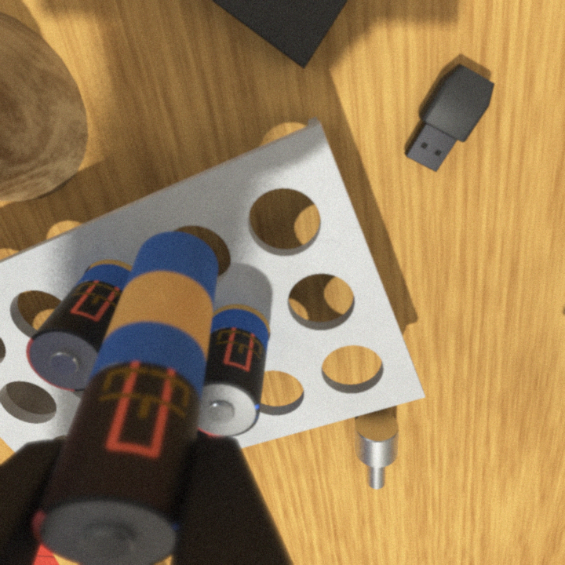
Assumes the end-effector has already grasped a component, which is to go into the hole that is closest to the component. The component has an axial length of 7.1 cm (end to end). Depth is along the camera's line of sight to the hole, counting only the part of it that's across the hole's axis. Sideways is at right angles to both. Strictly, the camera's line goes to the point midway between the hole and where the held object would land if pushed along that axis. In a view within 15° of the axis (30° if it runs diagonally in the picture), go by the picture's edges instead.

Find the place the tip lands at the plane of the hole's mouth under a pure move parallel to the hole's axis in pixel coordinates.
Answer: (196, 229)

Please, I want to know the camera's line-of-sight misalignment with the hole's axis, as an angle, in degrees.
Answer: 29°

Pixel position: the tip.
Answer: (178, 265)

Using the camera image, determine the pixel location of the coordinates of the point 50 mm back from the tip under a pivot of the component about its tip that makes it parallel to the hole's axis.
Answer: (109, 400)

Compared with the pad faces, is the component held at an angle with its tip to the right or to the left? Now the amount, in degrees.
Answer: Left, 1°

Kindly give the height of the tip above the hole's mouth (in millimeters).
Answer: 23.8 mm

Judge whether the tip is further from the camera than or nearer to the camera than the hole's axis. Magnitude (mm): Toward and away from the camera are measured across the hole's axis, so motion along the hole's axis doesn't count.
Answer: Nearer, 9.0 mm

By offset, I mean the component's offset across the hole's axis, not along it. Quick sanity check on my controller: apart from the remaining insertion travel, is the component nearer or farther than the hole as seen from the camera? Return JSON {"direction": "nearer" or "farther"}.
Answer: {"direction": "nearer"}

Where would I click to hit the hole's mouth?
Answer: (196, 257)

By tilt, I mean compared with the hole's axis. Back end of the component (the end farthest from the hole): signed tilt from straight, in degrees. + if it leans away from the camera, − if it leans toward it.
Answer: 4°

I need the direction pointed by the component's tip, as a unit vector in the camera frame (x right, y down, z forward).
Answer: [-0.03, -0.59, 0.81]

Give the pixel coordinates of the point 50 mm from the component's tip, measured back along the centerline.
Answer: (138, 423)
